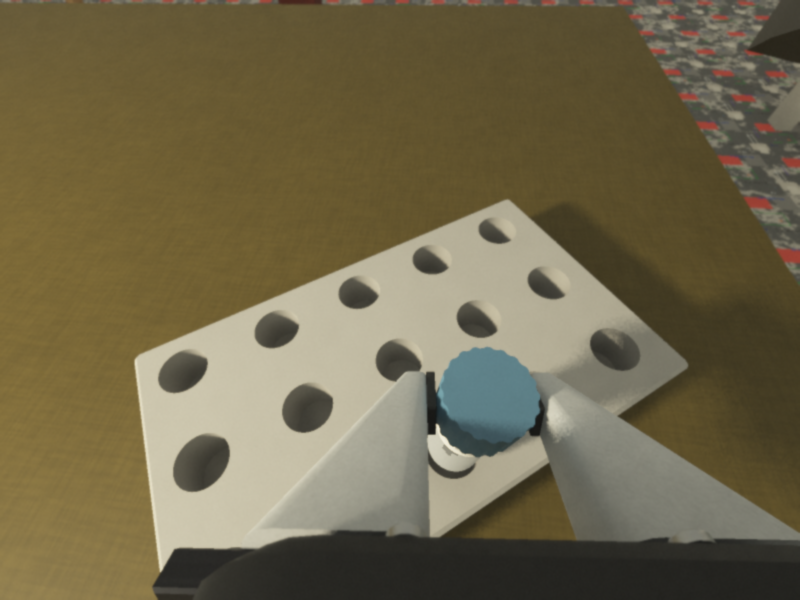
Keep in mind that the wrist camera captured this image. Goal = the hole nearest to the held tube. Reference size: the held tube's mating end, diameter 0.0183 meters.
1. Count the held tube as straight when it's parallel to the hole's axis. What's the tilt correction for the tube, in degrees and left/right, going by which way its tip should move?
5° right
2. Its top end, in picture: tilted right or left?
right
